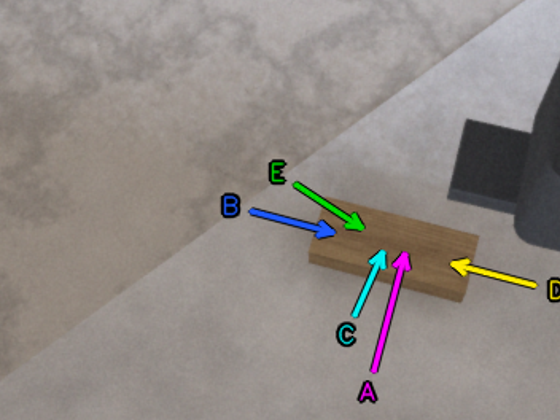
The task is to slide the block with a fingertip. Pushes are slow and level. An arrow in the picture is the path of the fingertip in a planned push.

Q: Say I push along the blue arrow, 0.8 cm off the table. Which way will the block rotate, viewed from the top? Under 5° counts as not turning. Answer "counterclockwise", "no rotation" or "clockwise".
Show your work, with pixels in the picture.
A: The push goes from (251, 211) to (332, 232).
In the picture, it goes mostly right.
The center of mass is at (392, 249).
The push's line passes through the center of mass.
Pushing right, through the center of mass, slides it with almost no turn.
Answer: no rotation
